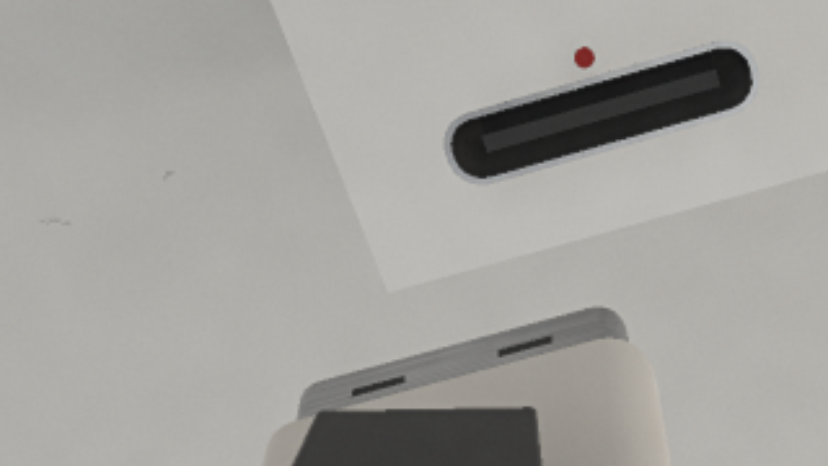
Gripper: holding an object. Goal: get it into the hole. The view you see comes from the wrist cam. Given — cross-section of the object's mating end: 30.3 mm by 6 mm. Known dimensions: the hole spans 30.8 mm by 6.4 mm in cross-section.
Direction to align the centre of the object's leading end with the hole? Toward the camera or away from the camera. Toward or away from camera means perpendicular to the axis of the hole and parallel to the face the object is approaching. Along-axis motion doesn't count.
toward

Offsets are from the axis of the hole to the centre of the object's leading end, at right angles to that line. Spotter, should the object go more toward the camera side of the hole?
Yes
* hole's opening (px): [600, 114]
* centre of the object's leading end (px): [463, 371]
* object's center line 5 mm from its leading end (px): [462, 400]
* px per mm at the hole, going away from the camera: 9.7
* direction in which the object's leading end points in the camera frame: [-0.06, -0.55, 0.84]
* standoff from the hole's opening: 25.5 mm
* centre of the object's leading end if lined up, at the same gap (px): [617, 220]
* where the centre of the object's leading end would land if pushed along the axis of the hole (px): [468, 248]
